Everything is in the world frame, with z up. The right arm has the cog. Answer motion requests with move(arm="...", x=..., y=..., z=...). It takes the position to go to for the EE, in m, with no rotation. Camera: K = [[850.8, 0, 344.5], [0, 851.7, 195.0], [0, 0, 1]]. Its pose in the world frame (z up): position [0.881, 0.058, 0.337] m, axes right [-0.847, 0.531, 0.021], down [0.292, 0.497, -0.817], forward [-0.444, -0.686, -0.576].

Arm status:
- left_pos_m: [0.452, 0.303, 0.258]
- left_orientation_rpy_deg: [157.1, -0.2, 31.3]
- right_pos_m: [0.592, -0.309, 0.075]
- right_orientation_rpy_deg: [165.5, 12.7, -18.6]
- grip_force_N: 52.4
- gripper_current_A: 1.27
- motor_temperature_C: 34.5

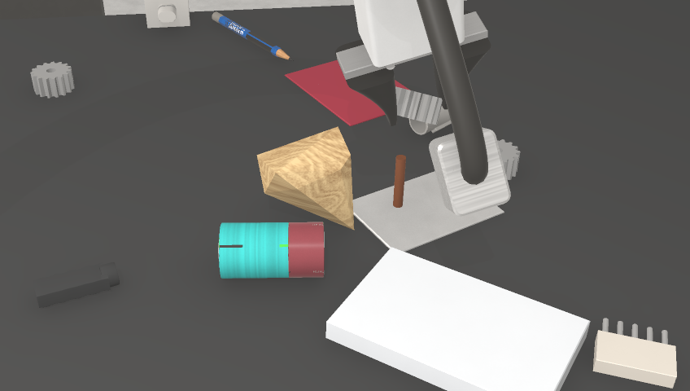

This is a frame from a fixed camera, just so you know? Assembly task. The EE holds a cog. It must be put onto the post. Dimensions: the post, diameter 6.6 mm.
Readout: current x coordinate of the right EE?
0.592 m
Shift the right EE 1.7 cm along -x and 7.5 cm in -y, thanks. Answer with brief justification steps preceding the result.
Now at [0.592, -0.309, 0.075]
Move by [-0.017, -0.075, 0.000]
x: 0.592 - 0.017 = 0.575
y: -0.309 - 0.075 = -0.384
z: 0.075 + 0.000 = 0.075
Final answer: move(arm="right", x=0.575, y=-0.384, z=0.075)
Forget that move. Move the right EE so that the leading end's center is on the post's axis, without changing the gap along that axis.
move(arm="right", x=0.597, y=-0.312, z=0.075)
